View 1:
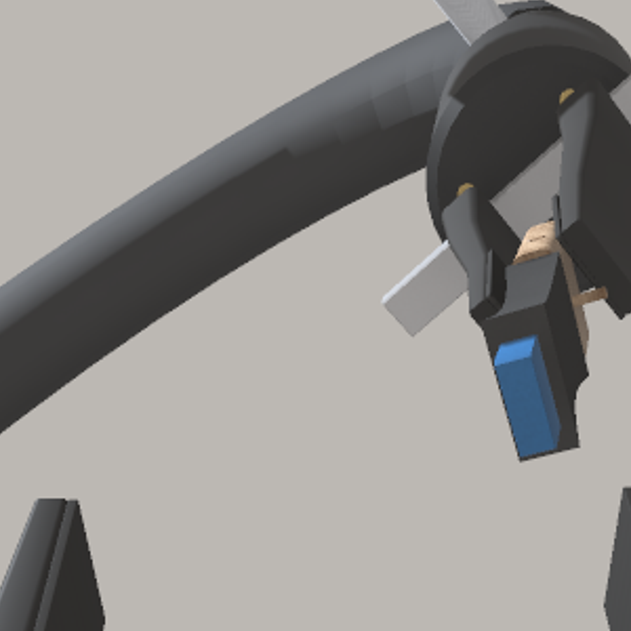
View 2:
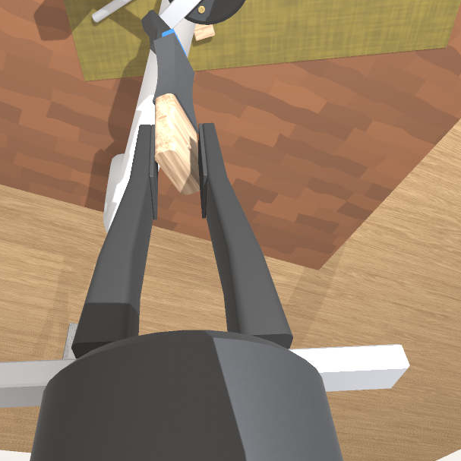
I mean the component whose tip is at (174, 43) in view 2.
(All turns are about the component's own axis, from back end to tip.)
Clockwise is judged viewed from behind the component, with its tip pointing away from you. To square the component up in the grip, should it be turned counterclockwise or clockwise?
clockwise
